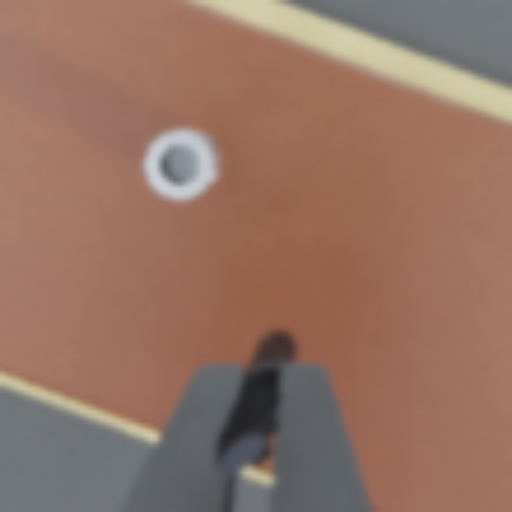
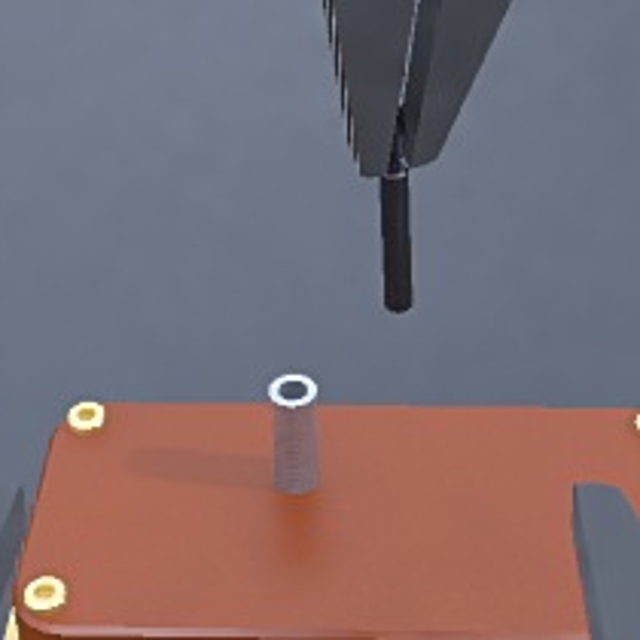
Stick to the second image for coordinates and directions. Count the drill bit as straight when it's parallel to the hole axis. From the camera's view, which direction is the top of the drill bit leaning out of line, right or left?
Left
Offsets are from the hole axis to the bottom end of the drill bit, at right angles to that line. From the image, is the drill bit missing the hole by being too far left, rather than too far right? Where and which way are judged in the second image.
No
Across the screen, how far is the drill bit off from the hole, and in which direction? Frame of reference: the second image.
15.0 mm to the right
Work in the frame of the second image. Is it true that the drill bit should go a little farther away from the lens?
Yes
